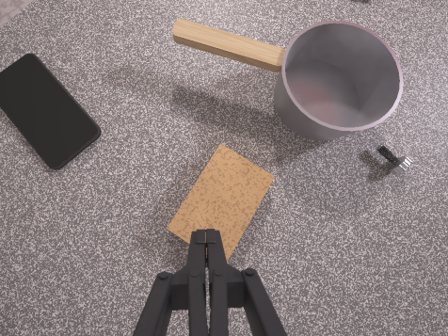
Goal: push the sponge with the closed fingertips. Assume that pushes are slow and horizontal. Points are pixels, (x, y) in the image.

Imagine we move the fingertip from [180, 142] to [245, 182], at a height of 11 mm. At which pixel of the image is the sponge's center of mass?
[221, 202]

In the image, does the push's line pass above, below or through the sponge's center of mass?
Above it

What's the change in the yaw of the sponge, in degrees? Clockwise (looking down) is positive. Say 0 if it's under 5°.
49
